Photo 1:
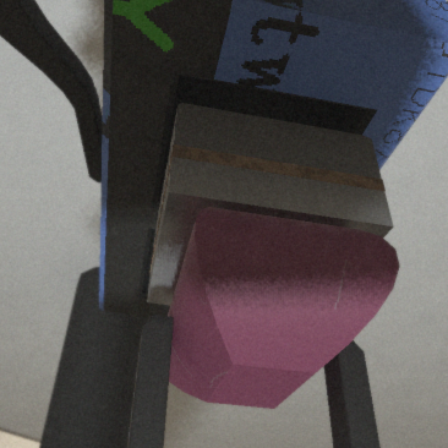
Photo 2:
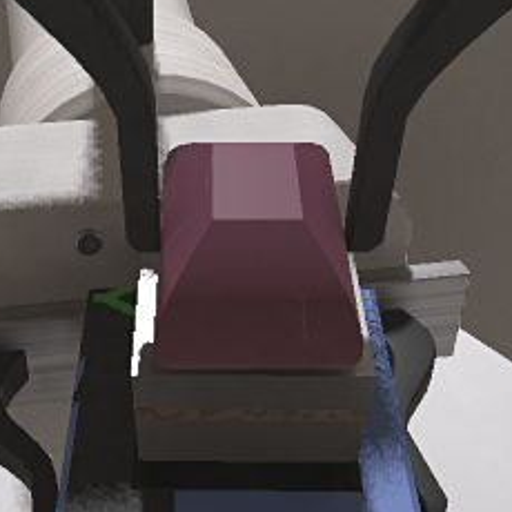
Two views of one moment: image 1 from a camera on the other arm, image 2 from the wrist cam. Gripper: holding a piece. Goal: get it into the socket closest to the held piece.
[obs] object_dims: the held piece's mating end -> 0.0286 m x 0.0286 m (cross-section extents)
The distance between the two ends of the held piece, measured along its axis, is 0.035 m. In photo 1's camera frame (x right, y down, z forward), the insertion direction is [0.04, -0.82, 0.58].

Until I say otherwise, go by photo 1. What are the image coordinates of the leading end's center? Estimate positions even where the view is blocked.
x=250, y=181
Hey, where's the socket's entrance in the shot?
x=249, y=165
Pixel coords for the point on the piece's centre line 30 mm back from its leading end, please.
x=254, y=351
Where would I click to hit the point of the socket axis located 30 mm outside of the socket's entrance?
x=254, y=324
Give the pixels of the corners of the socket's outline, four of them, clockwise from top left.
x=178, y=78, x=368, y=113, x=299, y=226, x=156, y=205
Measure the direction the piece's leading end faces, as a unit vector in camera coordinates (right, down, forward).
[0.04, -0.82, 0.58]
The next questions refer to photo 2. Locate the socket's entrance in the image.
x=243, y=403
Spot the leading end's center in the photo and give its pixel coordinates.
x=244, y=385
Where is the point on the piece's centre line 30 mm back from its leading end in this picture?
x=253, y=214
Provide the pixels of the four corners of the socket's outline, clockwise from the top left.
x=149, y=334, x=332, y=334, x=355, y=485, x=138, y=484
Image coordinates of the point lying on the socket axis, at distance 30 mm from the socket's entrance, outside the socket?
x=252, y=241
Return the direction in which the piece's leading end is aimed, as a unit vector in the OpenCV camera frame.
[0.02, 0.70, 0.71]
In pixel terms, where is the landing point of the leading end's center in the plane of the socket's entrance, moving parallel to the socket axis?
x=243, y=403
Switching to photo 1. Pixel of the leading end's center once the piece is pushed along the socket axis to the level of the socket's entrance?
x=249, y=165
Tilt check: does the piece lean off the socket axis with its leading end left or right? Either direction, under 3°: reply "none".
none
